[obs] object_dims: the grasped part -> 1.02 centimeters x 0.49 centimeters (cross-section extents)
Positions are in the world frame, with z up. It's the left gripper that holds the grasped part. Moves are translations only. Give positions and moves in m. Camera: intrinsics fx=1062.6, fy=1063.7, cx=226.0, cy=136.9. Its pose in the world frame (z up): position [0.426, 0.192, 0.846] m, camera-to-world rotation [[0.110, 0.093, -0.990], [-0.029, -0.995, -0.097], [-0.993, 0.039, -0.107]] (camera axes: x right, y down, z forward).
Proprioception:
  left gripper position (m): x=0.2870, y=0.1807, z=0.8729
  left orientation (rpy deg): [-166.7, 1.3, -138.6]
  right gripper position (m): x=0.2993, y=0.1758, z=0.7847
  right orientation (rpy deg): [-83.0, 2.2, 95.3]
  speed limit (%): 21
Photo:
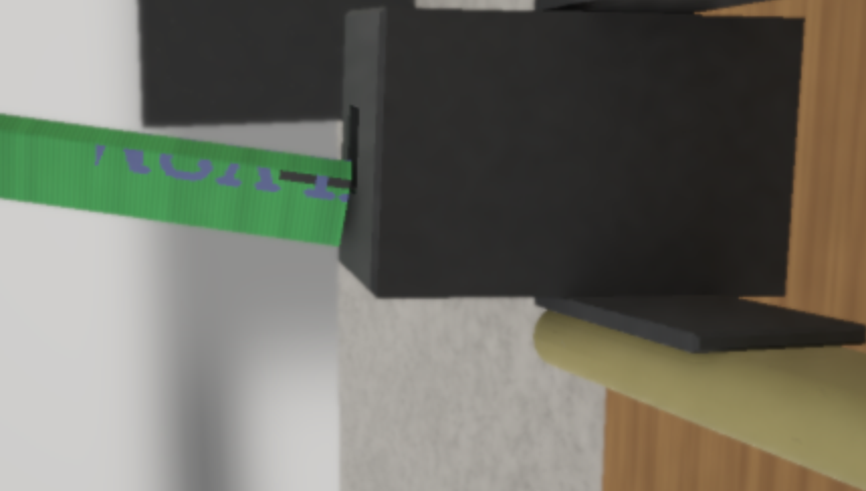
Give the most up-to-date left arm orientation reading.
[-166.7, 1.3, -138.6]

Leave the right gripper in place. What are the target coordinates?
x=0.2993, y=0.1758, z=0.7847
